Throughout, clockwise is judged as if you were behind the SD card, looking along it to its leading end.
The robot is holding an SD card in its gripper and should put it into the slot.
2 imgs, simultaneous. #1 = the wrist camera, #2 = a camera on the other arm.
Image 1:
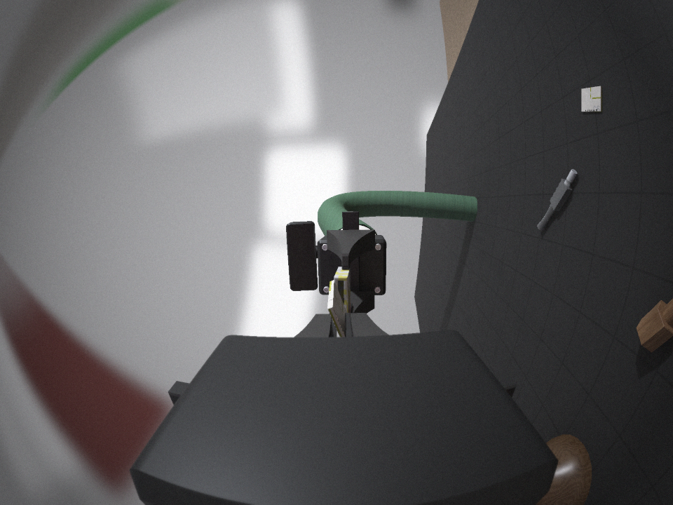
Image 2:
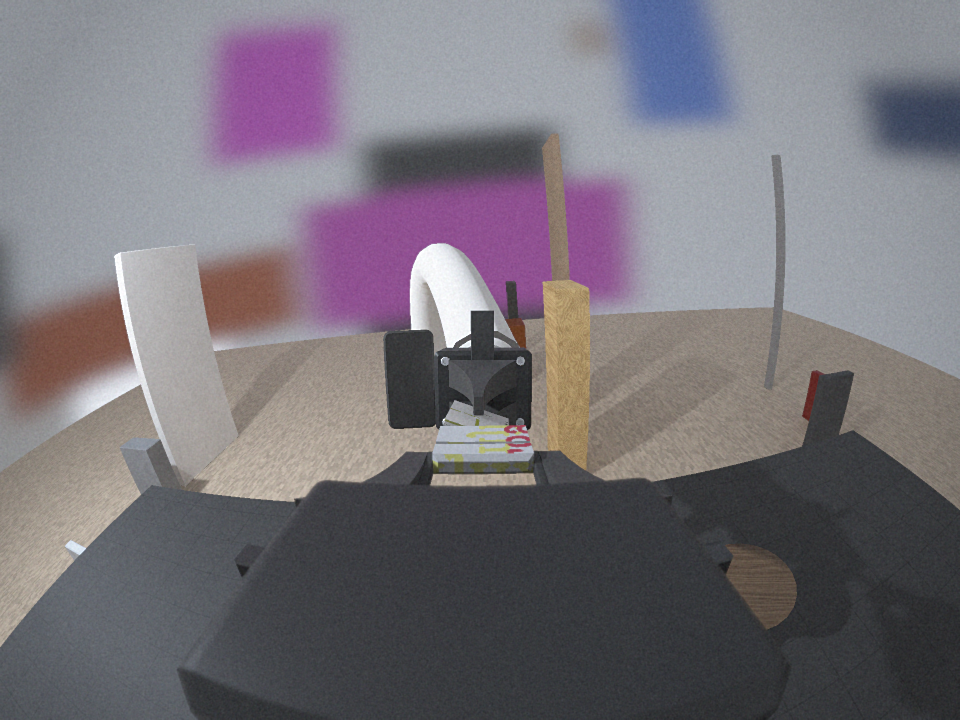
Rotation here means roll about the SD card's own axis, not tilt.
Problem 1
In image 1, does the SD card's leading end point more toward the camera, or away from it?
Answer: away
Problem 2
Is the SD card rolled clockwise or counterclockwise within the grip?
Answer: counterclockwise
